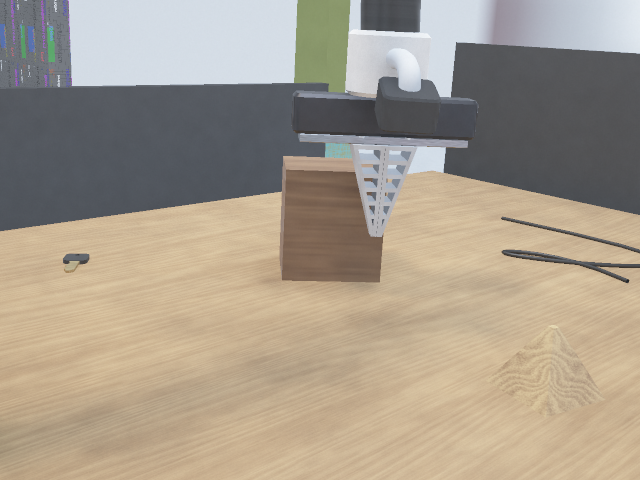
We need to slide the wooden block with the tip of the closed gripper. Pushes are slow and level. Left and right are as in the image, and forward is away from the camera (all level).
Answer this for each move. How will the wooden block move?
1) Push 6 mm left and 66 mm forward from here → It slides, and turns counterclockwise by about 30° (seen from above).
